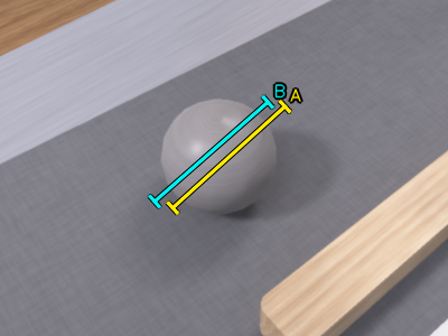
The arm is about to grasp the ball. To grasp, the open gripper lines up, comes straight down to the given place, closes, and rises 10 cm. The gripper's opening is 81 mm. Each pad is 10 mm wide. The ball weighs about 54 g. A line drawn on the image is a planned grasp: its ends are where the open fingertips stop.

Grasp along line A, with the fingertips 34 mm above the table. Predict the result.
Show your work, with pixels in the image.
Open fingertips: [172, 207] and [284, 106]
Way in: clear.
The fingers overlap it by 21 mm from their tips.
Width at the pads: 53 mm
Once gripped, the pads press on it about 15° from head-on.
Weight: about 54 g
Center of mass: [219, 156], 7 mm horizontally from the middle of where it's gripped
The pads can hold that.
Answer: It's held firmly, and lifts cleanly.
